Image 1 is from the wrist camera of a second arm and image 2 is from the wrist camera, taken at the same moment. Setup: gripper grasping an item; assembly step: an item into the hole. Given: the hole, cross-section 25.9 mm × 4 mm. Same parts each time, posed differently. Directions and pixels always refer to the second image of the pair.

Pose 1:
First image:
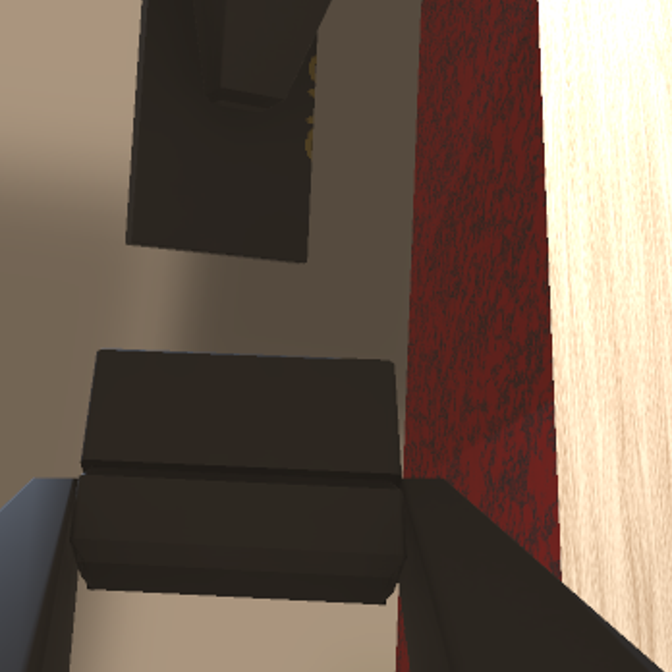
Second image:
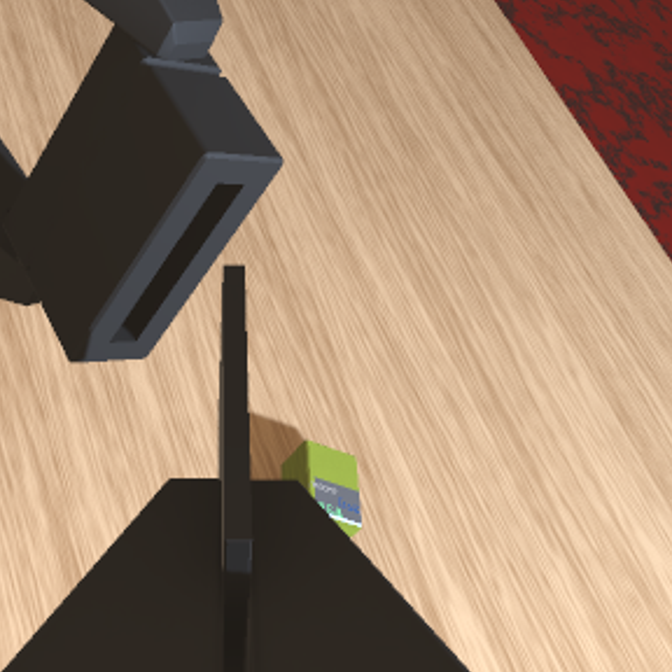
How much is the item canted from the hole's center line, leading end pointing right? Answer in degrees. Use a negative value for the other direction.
20

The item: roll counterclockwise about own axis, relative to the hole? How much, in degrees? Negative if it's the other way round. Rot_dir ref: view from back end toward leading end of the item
28

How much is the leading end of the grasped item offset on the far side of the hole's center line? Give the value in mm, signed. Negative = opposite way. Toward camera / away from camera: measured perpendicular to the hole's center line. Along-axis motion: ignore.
-4.9
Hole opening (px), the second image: (174, 266)
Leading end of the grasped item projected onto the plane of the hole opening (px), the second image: (166, 243)

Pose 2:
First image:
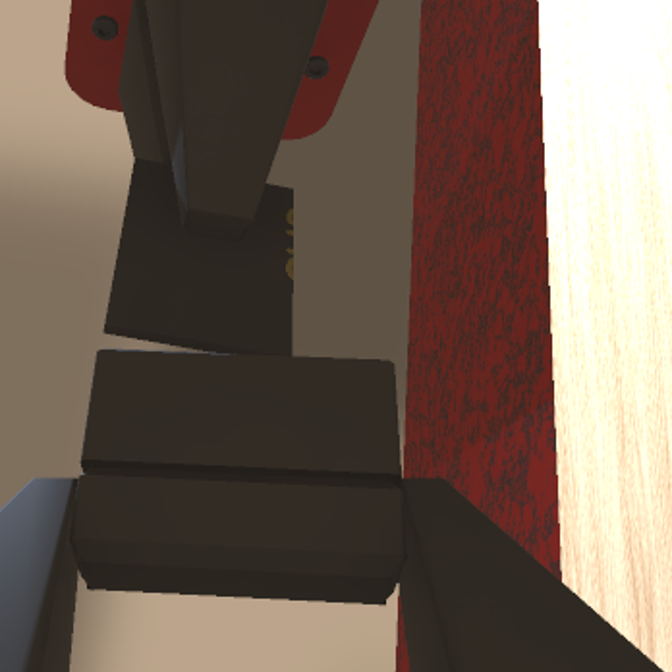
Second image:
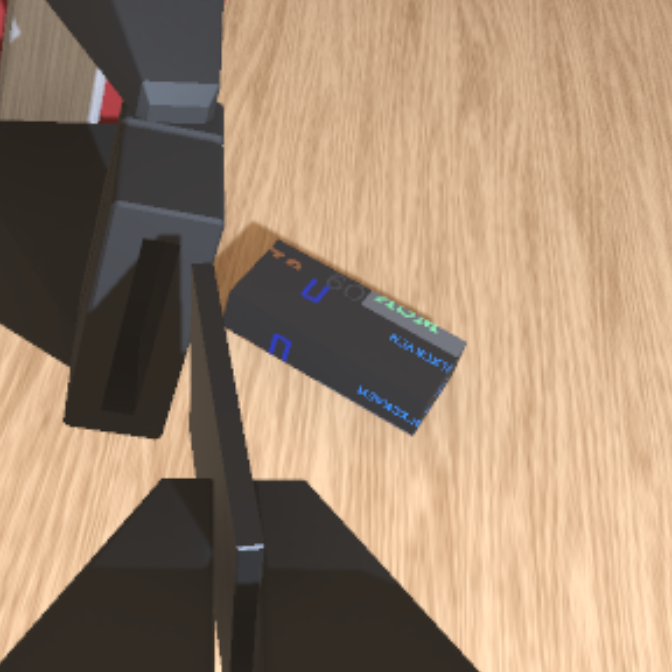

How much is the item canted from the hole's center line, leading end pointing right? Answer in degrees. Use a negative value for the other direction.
-7

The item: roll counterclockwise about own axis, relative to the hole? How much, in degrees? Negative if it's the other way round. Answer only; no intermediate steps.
12

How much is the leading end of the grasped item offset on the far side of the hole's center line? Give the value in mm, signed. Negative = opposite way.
-5.0

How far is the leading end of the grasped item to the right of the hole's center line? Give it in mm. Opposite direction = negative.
6.5
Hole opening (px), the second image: (138, 332)
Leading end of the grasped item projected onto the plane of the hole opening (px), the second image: (201, 300)
